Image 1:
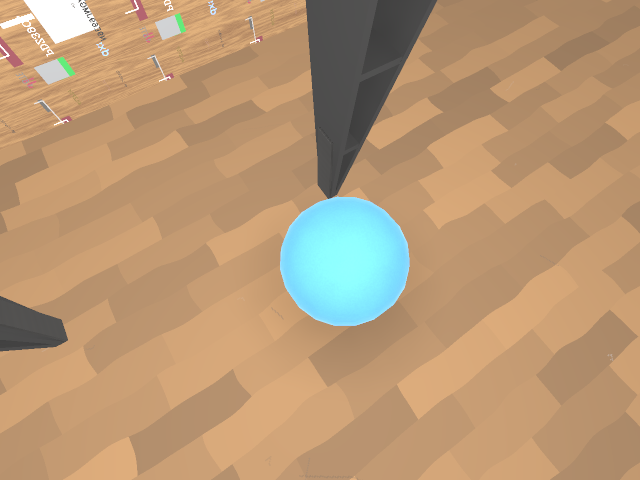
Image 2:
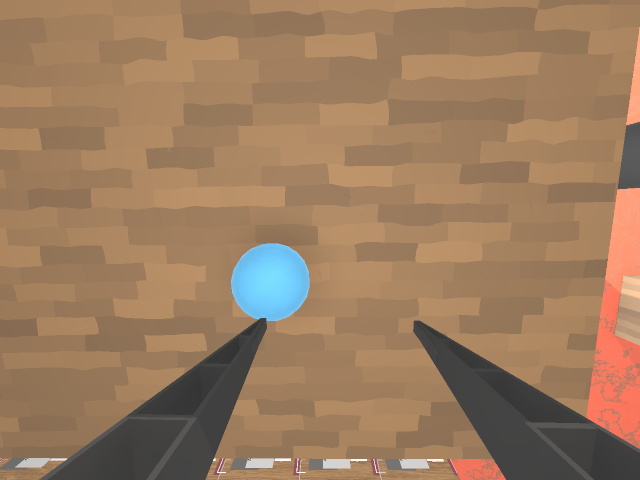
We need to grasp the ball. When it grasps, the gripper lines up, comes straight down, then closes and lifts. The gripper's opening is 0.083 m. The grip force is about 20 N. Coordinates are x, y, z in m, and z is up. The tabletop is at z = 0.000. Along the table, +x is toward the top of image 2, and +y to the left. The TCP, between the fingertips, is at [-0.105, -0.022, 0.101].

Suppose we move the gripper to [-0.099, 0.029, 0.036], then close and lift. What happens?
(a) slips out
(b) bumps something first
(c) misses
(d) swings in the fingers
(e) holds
e
